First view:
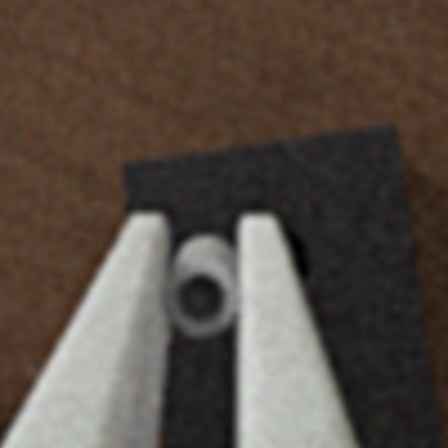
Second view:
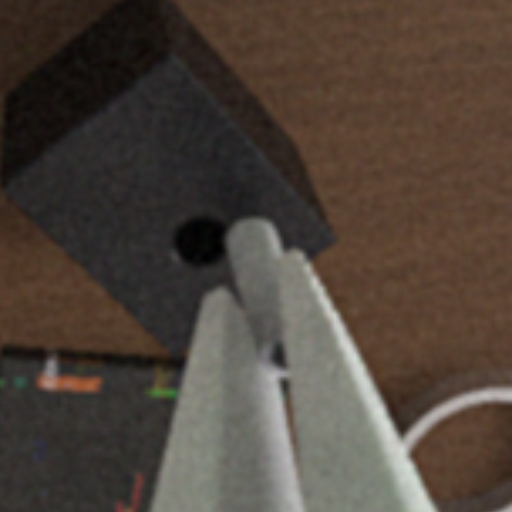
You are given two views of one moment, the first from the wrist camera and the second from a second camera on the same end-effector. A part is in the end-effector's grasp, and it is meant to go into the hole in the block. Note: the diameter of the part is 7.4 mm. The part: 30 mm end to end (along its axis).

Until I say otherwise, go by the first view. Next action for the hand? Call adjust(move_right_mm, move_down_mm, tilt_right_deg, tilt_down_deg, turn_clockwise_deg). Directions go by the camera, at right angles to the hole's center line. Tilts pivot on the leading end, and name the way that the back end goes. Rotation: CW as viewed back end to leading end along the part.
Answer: adjust(7.7, -0.1, 0, -1, 0)
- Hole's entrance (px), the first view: [274, 265]
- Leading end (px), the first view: [207, 269]
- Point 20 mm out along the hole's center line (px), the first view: [279, 279]
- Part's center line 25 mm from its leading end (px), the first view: [202, 292]
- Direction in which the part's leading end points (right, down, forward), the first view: [0.01, 0.11, 0.99]
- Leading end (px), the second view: [251, 239]
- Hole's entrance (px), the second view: [201, 243]
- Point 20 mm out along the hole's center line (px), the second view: [219, 316]
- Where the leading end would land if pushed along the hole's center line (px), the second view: [244, 219]
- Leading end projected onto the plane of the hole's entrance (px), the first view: [208, 265]
